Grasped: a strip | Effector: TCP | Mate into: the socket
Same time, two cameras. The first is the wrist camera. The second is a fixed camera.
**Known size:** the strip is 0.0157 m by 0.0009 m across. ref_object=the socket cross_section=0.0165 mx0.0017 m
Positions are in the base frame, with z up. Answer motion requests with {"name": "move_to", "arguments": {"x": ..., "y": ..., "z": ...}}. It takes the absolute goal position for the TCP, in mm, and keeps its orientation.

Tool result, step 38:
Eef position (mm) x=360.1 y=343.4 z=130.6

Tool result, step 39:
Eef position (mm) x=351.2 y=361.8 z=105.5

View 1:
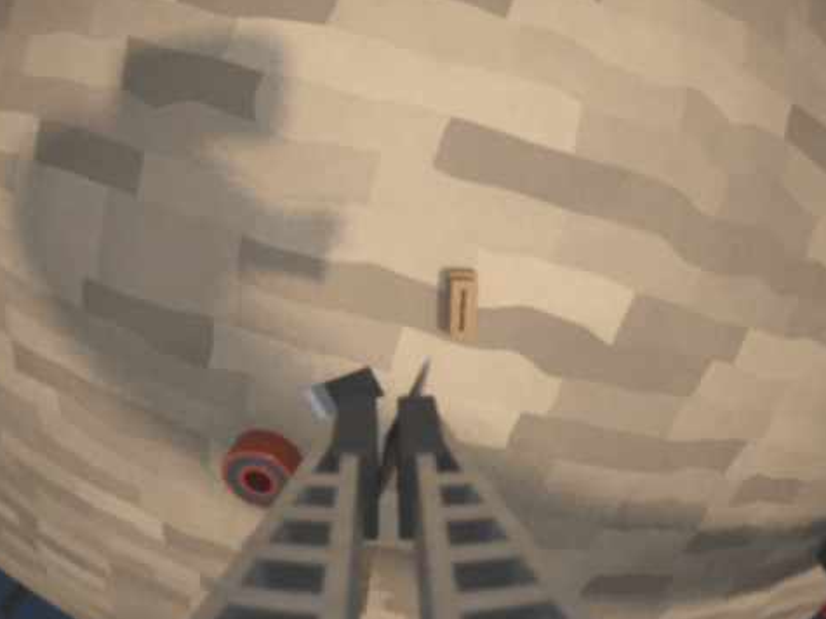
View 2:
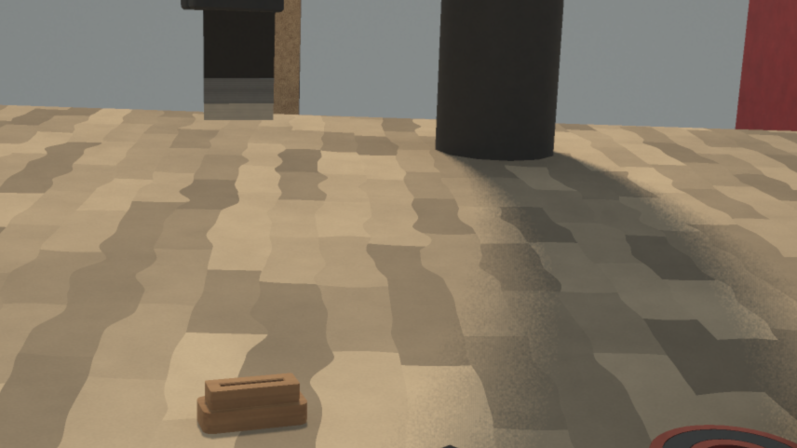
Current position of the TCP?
x=351.2 y=361.8 z=105.5
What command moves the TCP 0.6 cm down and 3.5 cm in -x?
{"name": "move_to", "arguments": {"x": 316.2, "y": 361.8, "z": 99.5}}
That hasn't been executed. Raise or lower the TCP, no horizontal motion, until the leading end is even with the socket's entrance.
{"name": "move_to", "arguments": {"x": 351.2, "y": 361.8, "z": 35.4}}
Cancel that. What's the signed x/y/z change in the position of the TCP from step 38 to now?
x=-8.9 y=18.4 z=-25.1
